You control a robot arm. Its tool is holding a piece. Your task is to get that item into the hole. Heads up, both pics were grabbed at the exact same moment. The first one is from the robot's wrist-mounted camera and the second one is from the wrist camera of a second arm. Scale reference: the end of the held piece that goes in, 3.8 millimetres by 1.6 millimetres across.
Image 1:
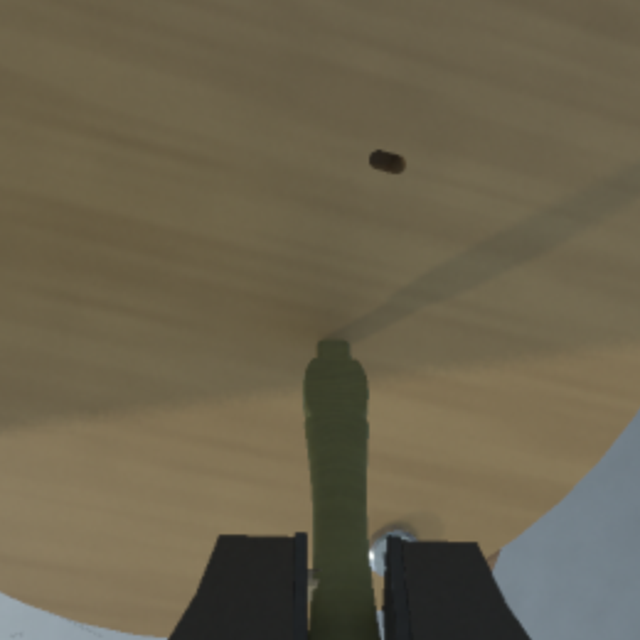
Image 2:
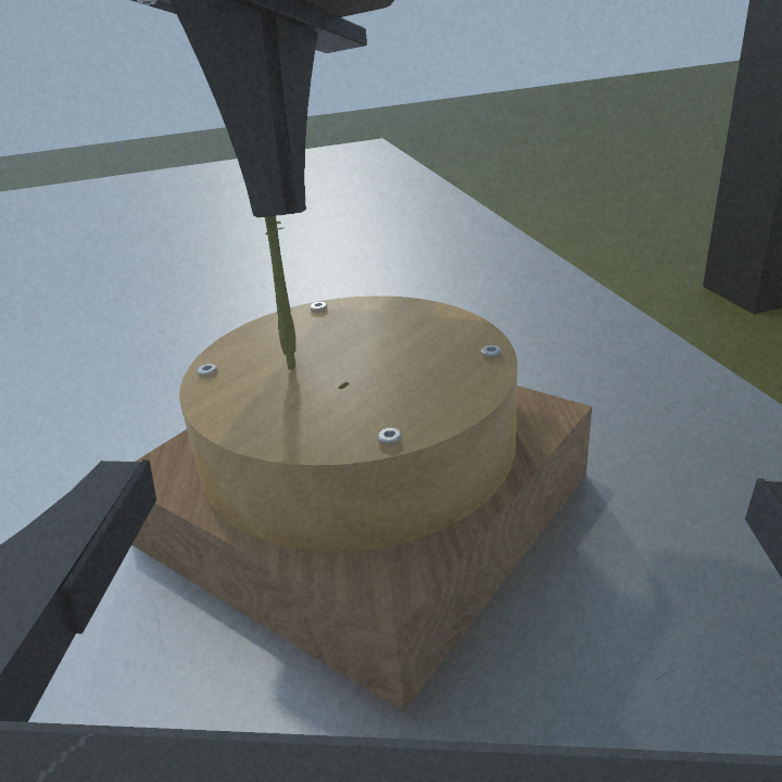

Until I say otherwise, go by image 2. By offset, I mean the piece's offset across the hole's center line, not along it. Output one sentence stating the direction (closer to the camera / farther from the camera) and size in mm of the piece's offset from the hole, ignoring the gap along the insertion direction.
The piece is 14.4 mm farther from the camera.

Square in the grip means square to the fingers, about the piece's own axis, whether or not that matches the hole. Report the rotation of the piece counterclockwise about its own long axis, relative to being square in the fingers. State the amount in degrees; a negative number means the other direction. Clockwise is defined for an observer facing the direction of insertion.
0.0

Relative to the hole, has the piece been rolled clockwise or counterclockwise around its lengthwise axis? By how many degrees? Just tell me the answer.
17.0 deg counterclockwise

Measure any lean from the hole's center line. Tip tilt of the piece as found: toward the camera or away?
As found, the tip is tilted 15.7° toward the camera.

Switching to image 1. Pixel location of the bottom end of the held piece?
[333, 345]

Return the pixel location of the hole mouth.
[387, 162]

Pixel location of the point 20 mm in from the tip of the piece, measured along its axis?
[337, 436]

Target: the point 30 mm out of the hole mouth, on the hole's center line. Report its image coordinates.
[494, 230]

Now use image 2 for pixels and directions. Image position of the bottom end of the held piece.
[292, 368]

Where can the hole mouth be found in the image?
[343, 385]

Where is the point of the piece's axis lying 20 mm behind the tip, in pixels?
[283, 305]

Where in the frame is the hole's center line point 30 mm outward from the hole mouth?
[332, 293]

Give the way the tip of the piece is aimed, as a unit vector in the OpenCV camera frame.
[0.10, 0.96, 0.26]

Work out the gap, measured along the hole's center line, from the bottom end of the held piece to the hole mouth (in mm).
0.6

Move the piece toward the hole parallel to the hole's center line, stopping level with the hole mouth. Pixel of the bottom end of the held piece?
[292, 369]

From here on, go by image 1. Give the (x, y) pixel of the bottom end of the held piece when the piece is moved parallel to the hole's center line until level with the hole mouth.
[332, 344]
